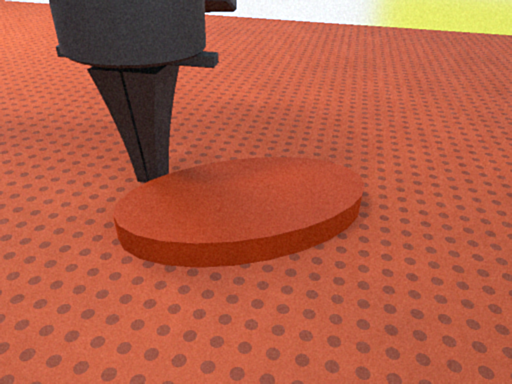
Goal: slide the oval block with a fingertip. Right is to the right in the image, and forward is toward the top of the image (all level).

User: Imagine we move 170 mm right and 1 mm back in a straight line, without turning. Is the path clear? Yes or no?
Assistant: No
